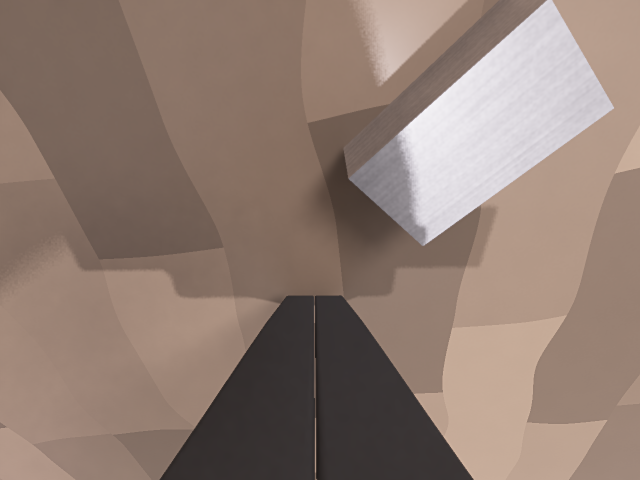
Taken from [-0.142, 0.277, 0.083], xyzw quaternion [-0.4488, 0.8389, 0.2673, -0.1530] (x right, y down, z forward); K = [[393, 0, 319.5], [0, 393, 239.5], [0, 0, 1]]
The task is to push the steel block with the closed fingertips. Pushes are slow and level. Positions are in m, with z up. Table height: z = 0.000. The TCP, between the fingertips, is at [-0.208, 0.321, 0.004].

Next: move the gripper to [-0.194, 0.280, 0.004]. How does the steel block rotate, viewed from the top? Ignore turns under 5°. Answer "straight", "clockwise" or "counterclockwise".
counterclockwise

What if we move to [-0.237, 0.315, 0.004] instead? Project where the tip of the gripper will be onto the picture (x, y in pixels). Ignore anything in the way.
[381, 352]
